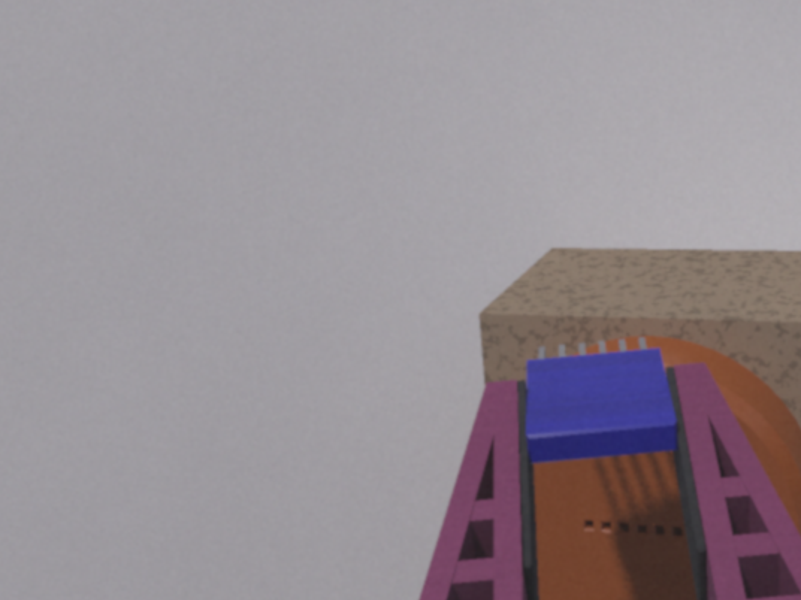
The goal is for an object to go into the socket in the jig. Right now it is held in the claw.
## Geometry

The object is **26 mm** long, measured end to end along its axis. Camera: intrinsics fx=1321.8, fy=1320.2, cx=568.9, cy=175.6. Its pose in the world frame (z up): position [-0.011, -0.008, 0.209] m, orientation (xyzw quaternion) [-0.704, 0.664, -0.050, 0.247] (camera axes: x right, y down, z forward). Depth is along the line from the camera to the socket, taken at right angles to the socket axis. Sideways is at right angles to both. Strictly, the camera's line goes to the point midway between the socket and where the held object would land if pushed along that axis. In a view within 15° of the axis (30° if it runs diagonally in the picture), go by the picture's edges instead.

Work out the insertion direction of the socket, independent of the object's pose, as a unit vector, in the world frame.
[0.59, 0.00, -0.80]
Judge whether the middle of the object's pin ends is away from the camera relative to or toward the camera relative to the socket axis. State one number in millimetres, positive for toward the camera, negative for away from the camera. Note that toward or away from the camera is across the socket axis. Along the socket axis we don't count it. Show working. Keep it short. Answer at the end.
Tip at [591, 344], socket at [632, 528]
Gap along the axis ≈ 12.0 mm
Pushed straight in, it lands at [614, 315]
Its miss has a component of 169.6 px toward the camera
Scale that way ≈ 6.56 px/mm
Offset = 169.6 / 6.56 = 25.9 mm
So: 25.9
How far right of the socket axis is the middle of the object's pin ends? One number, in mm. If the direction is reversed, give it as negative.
-17.3
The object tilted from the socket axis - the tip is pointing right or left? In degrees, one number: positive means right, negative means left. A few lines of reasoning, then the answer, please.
Tip at [591, 344]
20 mm back along its center line: [599, 417]
If it were straight, that would be at [545, 402]
The difference has a component of 53.6 px right
At about 8.92 px/mm, that's 53.6 / 8.92 = 6.0 mm
Its rear end leans asin(6.0 / 20) = 17° that way, so its tip points left
So: -17
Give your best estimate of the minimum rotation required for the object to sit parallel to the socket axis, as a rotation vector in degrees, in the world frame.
[-14, 5, -10]
